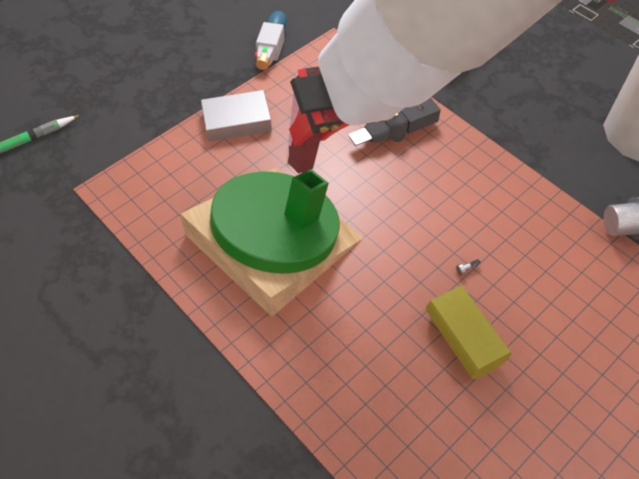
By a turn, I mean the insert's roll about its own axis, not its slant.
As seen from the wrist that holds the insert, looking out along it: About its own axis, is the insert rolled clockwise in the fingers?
no
